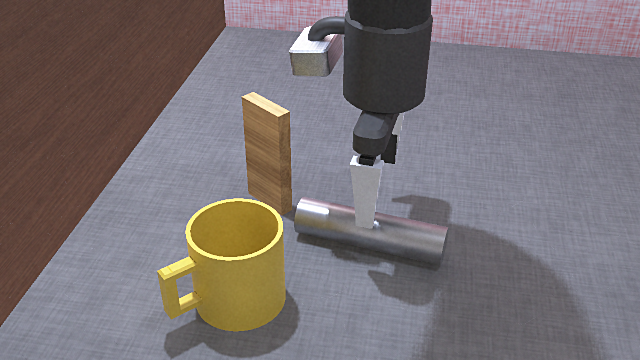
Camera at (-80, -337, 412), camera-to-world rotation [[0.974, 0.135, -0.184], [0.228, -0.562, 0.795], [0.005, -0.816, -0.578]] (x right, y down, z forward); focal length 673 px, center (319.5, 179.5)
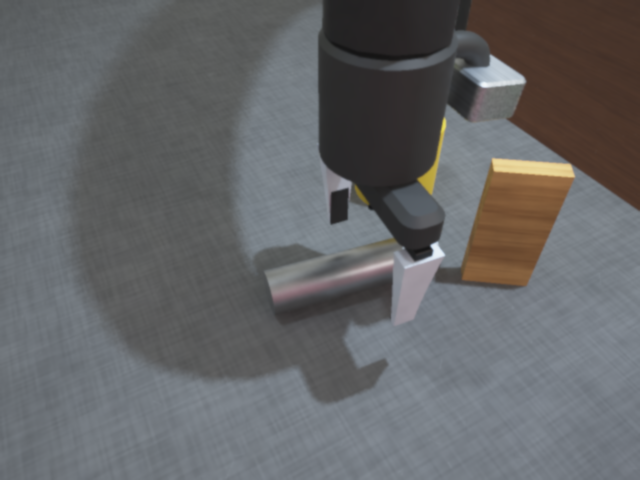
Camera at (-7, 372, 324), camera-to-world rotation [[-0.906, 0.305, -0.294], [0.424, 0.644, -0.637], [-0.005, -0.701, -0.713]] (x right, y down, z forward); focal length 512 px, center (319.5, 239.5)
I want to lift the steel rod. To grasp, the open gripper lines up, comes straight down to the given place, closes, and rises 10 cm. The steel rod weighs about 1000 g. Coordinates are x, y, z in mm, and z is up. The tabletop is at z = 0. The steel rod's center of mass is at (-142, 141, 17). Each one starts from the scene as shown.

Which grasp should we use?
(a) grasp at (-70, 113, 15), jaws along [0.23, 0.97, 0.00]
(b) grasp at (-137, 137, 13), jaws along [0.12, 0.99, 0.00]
(b)

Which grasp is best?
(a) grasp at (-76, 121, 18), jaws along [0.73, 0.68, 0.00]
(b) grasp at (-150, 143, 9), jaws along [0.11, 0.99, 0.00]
(b)

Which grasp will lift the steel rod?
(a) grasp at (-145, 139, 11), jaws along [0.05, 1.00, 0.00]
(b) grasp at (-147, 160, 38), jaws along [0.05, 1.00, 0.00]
(a)

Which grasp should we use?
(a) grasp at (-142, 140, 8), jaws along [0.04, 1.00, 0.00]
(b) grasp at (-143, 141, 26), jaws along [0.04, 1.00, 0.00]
(a)

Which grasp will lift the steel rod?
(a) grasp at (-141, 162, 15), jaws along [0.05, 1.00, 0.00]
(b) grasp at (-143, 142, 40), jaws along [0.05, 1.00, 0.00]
(a)
